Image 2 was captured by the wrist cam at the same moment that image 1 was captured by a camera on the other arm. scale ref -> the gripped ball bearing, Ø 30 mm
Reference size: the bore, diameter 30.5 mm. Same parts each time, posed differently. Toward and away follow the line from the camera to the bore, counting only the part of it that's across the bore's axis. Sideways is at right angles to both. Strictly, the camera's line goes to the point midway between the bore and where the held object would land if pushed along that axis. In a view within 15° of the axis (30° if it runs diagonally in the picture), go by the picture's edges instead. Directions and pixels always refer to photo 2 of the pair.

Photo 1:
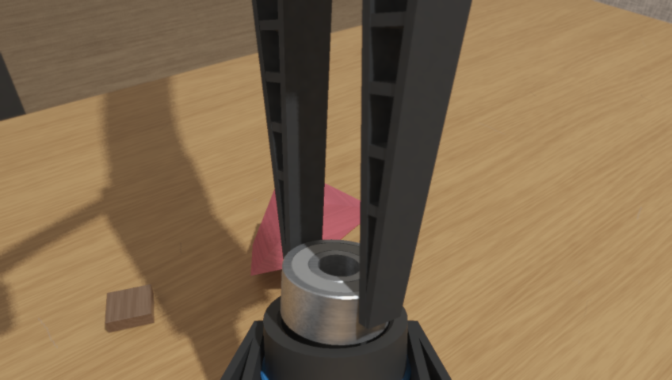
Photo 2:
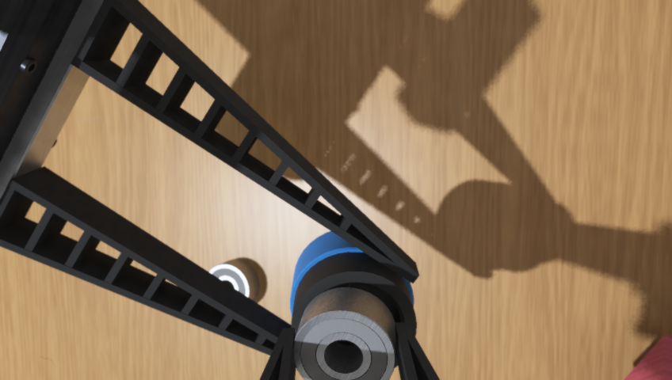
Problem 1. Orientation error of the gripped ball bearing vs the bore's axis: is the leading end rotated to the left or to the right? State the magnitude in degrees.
7° right
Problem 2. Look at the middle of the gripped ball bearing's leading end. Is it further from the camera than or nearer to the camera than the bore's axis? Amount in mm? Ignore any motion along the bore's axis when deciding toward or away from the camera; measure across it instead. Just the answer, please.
1.6 mm nearer
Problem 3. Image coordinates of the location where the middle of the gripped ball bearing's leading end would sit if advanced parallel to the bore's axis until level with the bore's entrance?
(347, 324)

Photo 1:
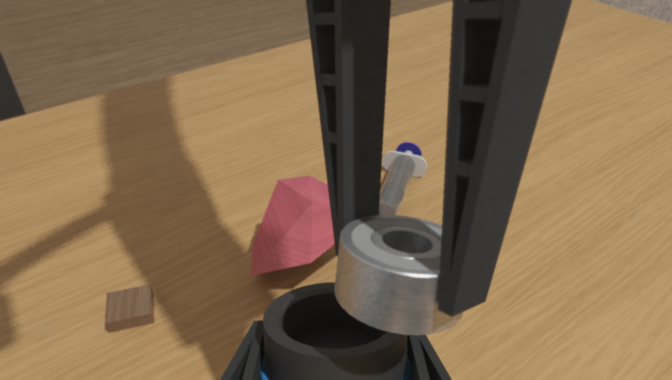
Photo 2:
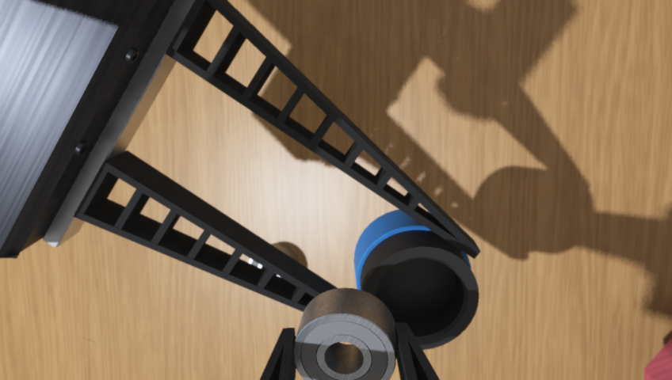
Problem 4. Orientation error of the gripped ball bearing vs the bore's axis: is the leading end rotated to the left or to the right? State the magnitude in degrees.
7° right
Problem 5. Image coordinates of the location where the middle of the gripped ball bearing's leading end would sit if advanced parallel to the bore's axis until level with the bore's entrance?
(346, 301)

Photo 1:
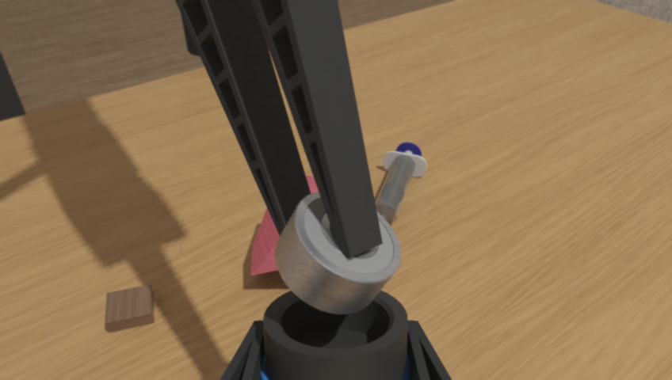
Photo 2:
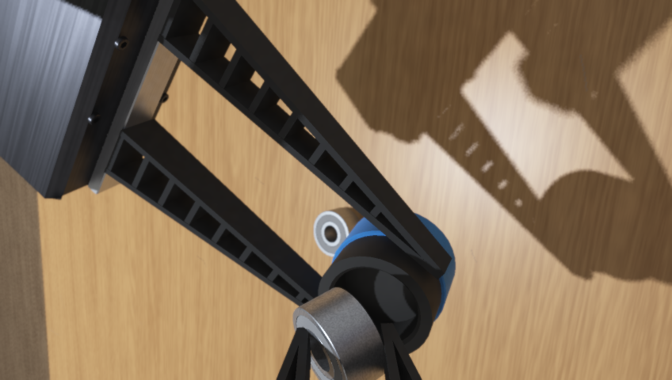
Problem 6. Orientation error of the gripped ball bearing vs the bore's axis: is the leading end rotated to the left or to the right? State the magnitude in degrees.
27° right
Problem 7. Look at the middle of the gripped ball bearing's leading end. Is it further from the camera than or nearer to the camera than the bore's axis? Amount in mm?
2.4 mm nearer
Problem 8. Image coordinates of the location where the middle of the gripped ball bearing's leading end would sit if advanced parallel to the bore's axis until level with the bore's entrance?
(372, 302)

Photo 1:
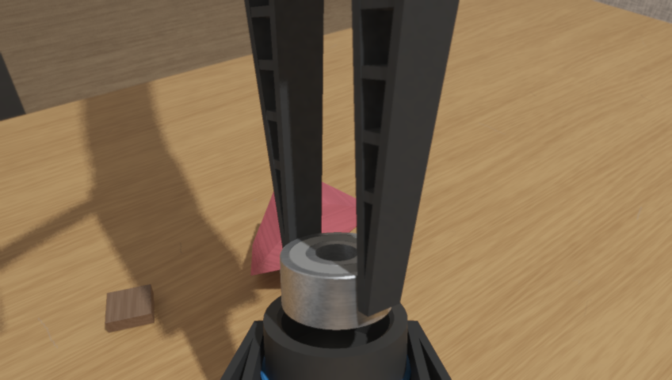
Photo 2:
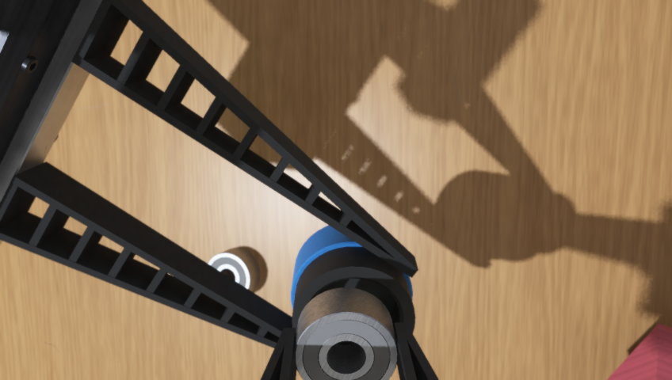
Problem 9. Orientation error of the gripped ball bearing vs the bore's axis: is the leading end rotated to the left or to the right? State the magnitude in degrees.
0°
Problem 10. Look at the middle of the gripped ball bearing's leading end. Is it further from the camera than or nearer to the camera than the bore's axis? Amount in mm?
1.7 mm nearer
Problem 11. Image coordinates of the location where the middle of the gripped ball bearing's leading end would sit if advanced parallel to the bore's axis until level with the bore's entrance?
(344, 318)

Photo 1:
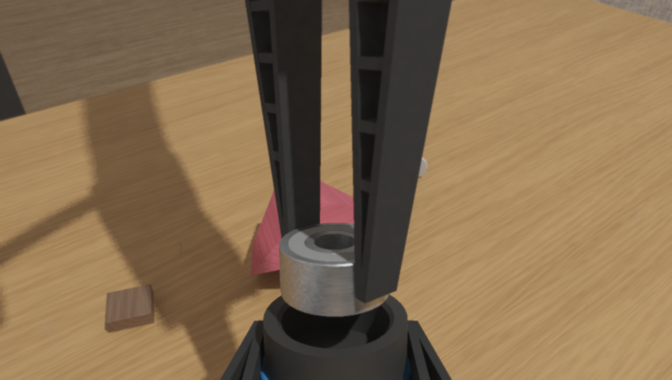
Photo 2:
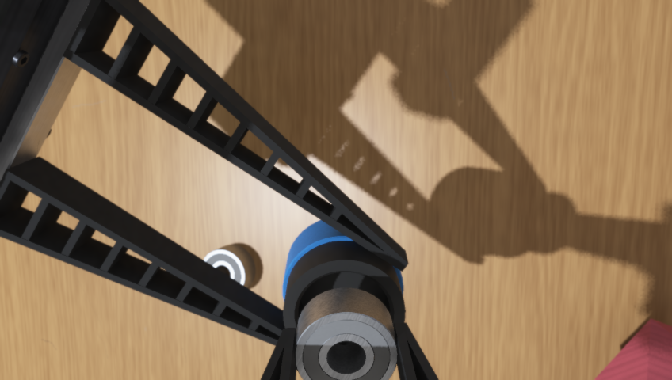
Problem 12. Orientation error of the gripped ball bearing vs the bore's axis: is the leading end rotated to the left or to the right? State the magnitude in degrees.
0°
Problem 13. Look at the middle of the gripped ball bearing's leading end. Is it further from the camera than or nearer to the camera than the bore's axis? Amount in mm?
0.0 mm
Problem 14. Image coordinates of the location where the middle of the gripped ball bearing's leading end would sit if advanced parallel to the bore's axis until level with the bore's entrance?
(344, 315)
